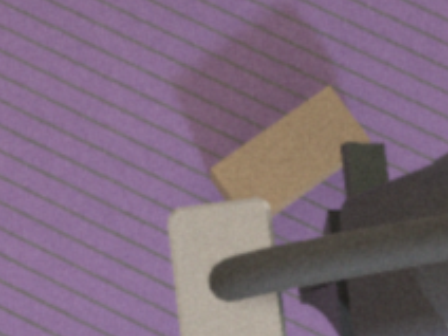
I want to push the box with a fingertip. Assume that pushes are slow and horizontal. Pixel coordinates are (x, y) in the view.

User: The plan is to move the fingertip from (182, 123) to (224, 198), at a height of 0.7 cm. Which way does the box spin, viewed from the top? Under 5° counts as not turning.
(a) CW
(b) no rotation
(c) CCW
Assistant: c
